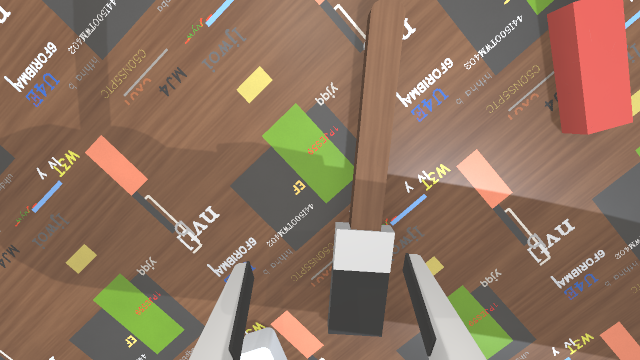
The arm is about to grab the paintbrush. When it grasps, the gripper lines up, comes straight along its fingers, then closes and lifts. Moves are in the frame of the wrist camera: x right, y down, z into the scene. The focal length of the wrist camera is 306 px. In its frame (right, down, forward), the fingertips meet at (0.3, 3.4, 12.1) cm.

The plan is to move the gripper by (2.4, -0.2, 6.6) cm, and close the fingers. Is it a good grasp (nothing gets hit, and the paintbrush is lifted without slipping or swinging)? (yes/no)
yes

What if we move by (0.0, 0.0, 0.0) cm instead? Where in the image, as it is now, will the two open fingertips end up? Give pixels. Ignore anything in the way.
(251, 269) and (404, 261)

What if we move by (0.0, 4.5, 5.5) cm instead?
(273, 319) and (377, 313)

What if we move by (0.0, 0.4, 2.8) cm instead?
(263, 261) and (387, 254)

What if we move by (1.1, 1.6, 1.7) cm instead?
(284, 293) and (417, 286)

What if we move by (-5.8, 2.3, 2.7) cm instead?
(144, 301) and (268, 295)

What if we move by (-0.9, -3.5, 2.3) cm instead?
(244, 179) and (371, 173)

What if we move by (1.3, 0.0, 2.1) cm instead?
(289, 256) and (418, 249)
